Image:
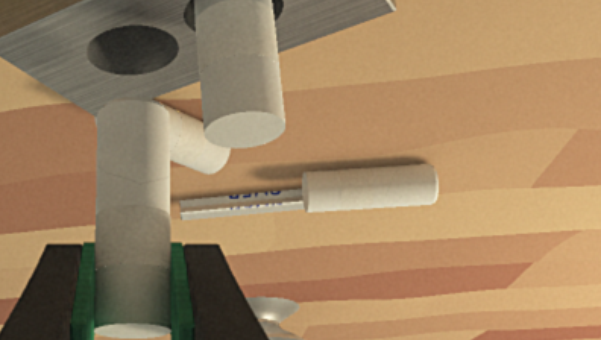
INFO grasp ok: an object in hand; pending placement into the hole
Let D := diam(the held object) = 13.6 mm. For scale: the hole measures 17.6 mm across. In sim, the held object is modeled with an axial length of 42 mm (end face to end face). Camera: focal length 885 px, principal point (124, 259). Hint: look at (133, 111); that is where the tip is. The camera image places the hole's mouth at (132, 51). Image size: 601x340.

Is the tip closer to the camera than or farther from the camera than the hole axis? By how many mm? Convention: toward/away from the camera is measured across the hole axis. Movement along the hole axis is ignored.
4 mm farther
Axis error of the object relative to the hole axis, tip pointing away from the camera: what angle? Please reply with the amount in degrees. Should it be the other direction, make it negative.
-2
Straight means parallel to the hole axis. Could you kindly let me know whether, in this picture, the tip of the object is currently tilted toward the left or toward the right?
The tip is tilted toward the right.
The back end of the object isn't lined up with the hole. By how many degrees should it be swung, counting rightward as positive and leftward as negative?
+3°
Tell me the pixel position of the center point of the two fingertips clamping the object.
(132, 279)
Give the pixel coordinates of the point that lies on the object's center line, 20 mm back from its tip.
(132, 211)
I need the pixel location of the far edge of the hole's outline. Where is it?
(133, 75)
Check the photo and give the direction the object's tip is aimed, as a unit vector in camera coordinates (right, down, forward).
[0.01, -0.96, 0.27]
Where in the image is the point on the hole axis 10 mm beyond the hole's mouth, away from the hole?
(135, 98)
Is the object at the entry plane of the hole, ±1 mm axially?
No
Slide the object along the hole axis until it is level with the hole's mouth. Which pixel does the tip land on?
(130, 62)
